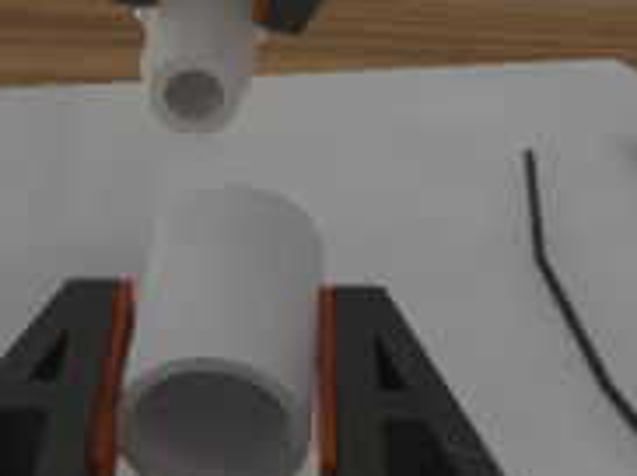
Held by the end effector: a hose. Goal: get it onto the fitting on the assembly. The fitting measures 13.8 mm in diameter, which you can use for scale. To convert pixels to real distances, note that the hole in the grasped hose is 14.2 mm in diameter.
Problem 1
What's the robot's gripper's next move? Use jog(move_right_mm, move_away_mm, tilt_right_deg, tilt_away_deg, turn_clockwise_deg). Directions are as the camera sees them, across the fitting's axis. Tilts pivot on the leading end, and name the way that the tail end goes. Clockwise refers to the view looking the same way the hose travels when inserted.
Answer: jog(-6.5, 0.2, 3, -1, 0)
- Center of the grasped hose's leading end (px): (239, 253)
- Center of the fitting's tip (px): (194, 95)
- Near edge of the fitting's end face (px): (197, 55)
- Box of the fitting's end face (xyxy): [148, 55, 239, 135]
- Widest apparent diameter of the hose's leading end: 170 px
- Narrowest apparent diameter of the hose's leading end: 135 px
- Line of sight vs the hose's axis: 36.9°
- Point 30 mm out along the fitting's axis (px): (175, 244)
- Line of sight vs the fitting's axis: 29.9°
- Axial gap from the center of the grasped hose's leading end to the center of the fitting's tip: 0.0308 m
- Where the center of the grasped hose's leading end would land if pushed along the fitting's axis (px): (249, 99)
